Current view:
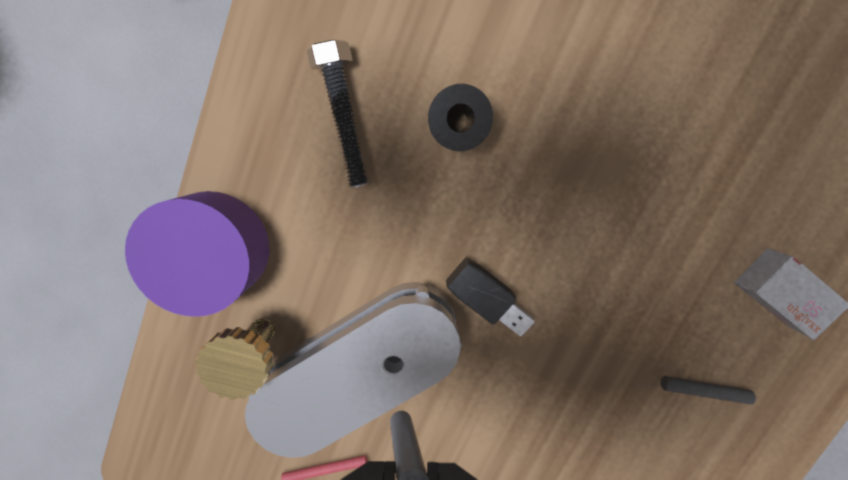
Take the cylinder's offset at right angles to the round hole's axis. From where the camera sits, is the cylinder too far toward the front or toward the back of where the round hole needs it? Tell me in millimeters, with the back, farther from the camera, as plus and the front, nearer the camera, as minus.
-4 mm

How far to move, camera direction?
4 mm away from the camera.

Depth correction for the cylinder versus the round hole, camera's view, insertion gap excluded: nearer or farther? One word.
farther

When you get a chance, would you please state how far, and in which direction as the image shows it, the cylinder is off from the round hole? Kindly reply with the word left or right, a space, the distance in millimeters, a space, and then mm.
right 4 mm

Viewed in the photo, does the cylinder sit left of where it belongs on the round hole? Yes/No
No

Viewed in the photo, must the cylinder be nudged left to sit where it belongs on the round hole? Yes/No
Yes

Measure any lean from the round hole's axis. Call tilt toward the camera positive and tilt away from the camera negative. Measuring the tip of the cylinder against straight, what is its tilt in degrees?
-20.2°

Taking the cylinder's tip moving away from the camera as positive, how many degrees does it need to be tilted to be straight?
-20.2°

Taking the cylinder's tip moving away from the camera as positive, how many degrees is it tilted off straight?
20.2°

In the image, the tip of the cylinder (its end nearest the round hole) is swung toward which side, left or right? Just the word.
left
